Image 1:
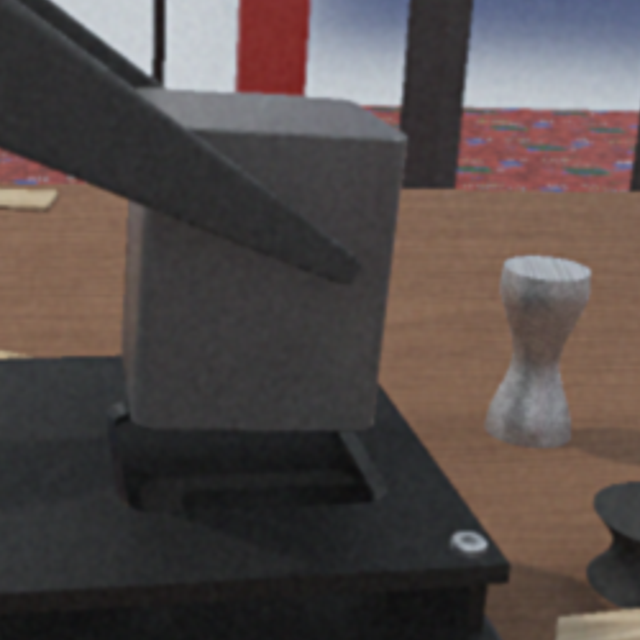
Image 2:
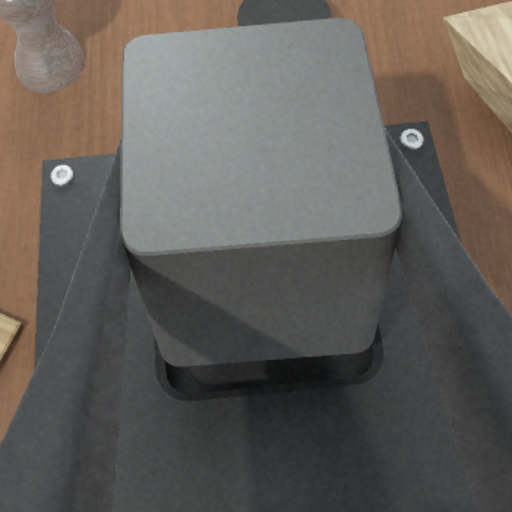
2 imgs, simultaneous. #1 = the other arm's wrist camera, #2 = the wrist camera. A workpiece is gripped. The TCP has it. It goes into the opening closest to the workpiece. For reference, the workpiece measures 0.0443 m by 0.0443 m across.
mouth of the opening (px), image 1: (237, 447)
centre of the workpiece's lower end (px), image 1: (239, 384)
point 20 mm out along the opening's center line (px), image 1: (241, 353)
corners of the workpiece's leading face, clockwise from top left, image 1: (119, 342), (326, 347), (378, 433), (132, 430)
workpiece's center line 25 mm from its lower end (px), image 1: (249, 261)
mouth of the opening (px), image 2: (259, 280)
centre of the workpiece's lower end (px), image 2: (258, 258)
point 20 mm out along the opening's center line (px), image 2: (258, 245)
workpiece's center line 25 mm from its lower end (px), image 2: (255, 204)
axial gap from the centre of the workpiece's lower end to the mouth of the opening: 13.5 mm
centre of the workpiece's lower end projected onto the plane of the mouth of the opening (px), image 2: (259, 281)
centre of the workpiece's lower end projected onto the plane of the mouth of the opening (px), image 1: (236, 447)
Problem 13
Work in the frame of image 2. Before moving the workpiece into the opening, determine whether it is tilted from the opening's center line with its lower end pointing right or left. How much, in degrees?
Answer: 0 deg
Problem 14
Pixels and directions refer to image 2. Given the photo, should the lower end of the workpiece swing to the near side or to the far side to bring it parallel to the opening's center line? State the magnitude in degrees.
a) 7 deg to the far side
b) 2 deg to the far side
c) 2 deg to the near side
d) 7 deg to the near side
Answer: b
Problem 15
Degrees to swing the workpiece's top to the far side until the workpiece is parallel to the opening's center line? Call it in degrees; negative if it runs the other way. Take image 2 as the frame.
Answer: -2
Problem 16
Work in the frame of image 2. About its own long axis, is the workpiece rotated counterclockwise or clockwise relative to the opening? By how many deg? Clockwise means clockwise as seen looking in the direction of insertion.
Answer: 1 deg clockwise
